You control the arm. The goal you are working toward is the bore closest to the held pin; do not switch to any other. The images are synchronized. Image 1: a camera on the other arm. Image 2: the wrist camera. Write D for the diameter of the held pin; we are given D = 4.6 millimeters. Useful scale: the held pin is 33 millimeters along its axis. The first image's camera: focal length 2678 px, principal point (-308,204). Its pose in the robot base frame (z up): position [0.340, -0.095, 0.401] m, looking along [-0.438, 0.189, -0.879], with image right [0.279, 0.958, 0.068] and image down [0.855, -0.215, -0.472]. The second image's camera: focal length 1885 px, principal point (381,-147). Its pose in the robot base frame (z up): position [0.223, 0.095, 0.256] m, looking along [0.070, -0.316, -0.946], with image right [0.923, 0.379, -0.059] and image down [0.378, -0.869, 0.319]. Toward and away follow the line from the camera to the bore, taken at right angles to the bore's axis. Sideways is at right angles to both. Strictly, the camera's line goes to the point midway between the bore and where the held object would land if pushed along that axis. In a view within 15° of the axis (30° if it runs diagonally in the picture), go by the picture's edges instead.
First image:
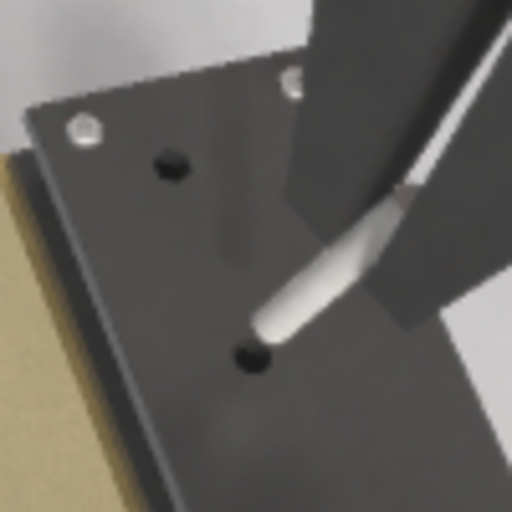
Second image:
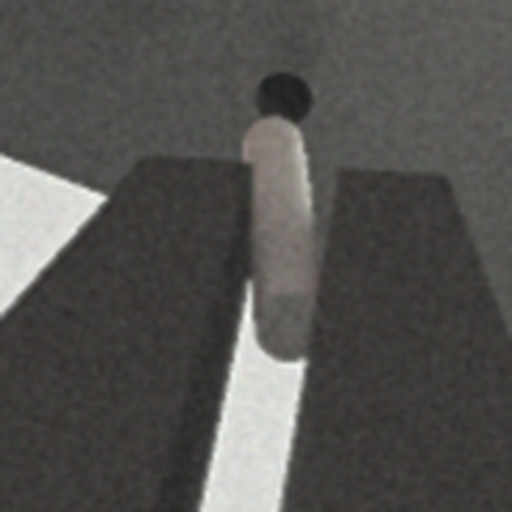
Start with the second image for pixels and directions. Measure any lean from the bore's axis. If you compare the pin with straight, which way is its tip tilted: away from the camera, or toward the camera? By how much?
Away from the camera, 10 degrees
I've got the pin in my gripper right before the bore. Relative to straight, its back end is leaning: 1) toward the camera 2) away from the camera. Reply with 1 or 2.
1
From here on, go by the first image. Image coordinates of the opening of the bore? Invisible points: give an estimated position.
(252,355)
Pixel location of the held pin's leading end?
(271,325)
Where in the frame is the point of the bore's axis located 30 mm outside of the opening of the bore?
(321,239)
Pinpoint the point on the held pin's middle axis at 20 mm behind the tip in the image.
(353,253)
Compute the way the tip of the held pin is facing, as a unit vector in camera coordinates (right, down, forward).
[-0.27, 0.43, 0.86]
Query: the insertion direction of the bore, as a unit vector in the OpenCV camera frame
[-0.07, 0.47, 0.88]
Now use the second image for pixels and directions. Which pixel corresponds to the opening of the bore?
(283,99)
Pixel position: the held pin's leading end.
(272,145)
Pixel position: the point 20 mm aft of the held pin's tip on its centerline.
(282,243)
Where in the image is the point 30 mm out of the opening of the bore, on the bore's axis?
(235,297)
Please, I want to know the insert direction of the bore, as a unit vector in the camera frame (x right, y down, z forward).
[0.06, -0.32, 0.95]
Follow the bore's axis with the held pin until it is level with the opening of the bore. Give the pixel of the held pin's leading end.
(284,98)
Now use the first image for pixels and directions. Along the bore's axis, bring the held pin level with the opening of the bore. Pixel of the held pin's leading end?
(253,355)
